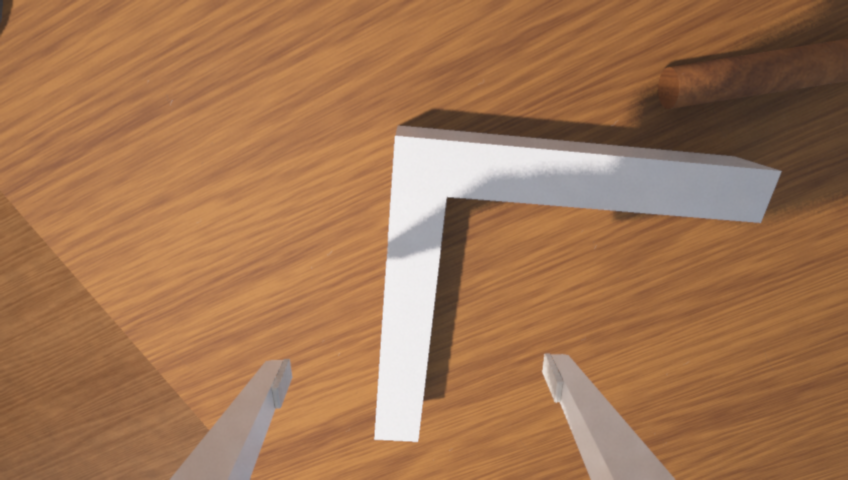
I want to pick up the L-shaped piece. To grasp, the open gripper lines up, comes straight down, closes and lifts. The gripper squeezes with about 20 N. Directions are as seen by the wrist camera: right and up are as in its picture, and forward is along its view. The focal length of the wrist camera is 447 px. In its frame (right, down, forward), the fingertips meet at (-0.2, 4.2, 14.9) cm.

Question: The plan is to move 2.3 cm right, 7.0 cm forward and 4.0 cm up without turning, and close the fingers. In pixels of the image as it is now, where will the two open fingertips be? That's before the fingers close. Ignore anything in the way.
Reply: (380, 245) and (552, 242)

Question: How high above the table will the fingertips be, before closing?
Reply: 1.6 cm

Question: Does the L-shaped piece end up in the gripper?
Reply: Yes.

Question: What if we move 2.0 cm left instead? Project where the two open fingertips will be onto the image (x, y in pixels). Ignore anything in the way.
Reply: (229, 367) and (482, 362)

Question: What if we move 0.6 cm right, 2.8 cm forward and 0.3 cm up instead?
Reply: (326, 340) and (538, 335)
